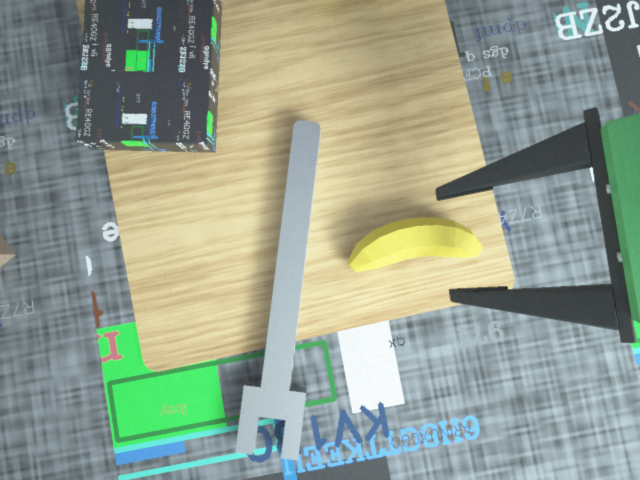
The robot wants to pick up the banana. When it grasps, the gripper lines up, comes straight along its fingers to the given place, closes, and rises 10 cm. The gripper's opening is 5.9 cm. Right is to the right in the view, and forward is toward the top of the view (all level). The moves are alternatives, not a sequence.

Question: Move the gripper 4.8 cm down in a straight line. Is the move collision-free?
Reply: No.

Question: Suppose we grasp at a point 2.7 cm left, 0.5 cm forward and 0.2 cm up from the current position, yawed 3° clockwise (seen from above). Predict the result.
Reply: The fingers miss it, and close on air.

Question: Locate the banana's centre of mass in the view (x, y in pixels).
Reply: [415, 242]
